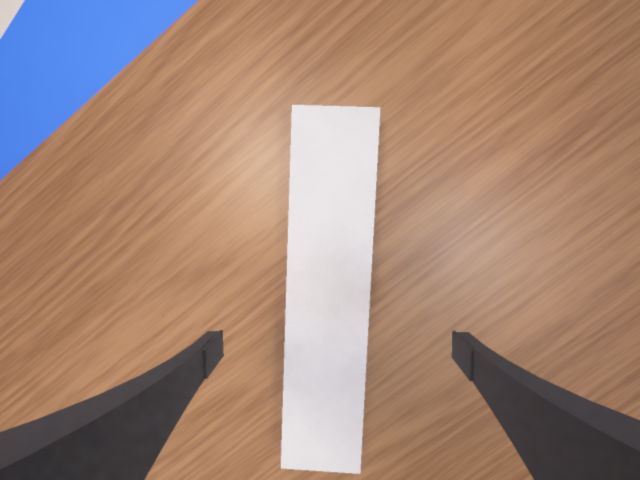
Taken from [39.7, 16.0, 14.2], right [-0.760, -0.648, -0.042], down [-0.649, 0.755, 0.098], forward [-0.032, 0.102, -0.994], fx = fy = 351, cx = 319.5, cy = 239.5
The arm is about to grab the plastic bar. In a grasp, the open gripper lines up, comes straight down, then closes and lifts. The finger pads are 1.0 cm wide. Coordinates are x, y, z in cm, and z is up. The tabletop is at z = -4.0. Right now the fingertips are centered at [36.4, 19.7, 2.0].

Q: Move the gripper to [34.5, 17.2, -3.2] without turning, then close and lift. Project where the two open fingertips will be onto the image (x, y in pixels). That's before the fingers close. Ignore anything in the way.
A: [316, 292] and [481, 291]

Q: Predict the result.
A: A finger hits the plastic bar on the way in.
